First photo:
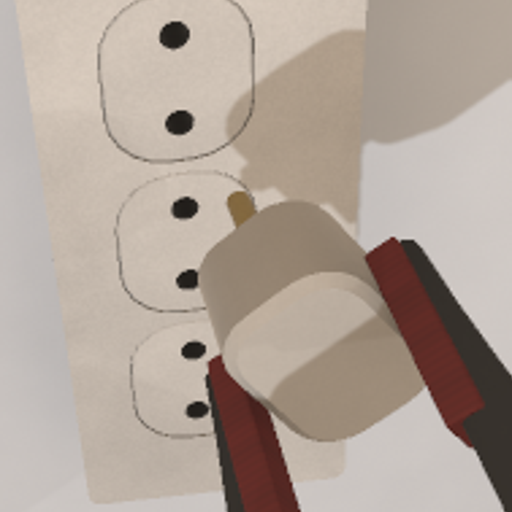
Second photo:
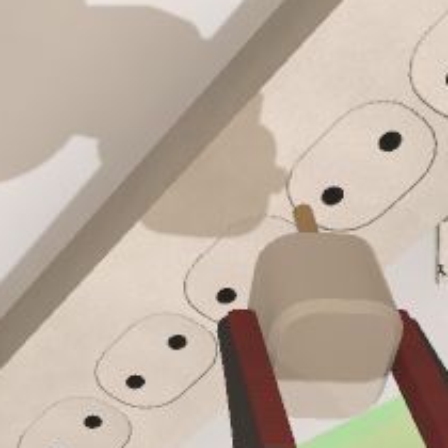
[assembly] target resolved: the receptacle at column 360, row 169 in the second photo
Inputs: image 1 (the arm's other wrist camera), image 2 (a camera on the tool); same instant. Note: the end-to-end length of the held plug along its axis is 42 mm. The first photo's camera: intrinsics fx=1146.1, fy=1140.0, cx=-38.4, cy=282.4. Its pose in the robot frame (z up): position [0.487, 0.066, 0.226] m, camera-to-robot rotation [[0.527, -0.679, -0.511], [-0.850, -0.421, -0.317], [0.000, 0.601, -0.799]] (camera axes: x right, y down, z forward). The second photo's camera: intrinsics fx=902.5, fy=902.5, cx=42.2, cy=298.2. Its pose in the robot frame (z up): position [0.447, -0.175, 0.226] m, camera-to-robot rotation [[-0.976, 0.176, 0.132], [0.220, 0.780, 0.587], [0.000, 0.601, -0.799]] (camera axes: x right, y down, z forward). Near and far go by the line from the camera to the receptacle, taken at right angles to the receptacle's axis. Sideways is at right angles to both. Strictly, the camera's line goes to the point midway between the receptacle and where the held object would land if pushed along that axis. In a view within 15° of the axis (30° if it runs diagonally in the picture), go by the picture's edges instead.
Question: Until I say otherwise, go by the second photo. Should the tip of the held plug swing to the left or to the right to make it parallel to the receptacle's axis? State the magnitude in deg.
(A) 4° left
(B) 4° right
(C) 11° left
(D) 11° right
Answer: A
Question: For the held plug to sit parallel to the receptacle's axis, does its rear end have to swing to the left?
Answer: No
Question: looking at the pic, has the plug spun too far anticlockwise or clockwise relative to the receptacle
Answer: anticlockwise
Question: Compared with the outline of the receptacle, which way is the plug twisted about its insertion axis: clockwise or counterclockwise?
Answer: It's twisted counterclockwise.
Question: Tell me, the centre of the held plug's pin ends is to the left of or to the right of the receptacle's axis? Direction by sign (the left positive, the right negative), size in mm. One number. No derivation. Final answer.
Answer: 21
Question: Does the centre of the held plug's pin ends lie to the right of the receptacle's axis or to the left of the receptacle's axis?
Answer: Left
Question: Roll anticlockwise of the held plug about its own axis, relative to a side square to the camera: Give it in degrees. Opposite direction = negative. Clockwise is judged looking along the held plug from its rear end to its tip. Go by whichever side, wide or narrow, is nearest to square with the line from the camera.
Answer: -22
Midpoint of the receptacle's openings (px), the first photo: [187, 245]
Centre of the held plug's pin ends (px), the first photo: [269, 230]
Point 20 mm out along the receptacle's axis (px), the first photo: [202, 302]
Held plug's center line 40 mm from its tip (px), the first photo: [327, 359]
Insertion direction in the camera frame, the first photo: [0.00, -0.60, 0.80]
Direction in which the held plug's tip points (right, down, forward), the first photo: [-0.01, -0.55, 0.84]
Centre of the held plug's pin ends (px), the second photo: [294, 244]
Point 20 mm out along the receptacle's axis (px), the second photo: [384, 211]
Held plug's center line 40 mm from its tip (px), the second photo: [327, 361]
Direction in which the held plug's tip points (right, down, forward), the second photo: [0.05, -0.63, 0.77]
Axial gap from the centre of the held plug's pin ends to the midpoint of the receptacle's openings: 23 mm
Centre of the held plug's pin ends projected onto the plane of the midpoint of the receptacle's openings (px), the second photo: [274, 193]
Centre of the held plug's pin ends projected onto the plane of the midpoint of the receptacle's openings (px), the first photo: [244, 166]
